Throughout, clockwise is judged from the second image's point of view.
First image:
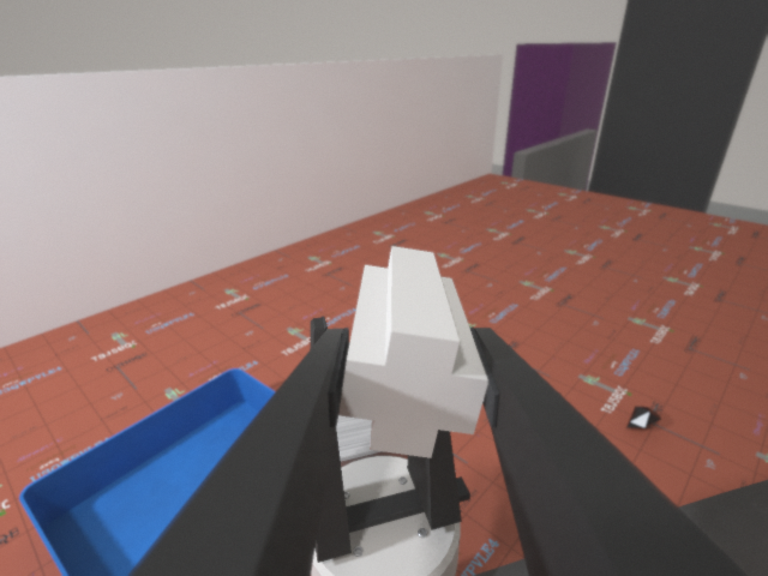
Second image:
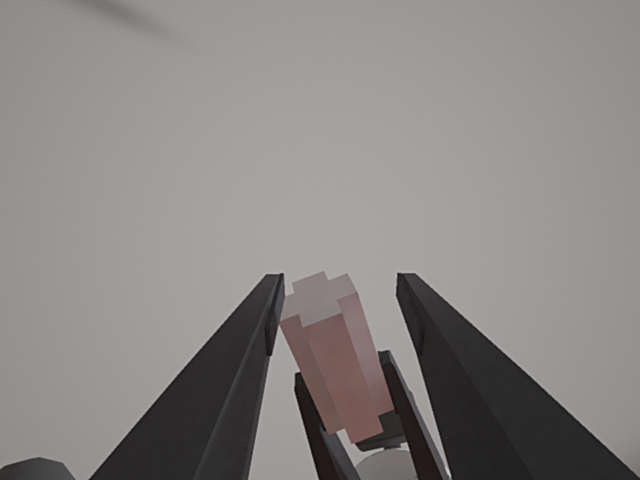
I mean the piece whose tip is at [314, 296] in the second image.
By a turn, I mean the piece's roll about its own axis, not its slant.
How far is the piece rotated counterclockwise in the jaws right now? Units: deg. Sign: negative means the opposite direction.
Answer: 10
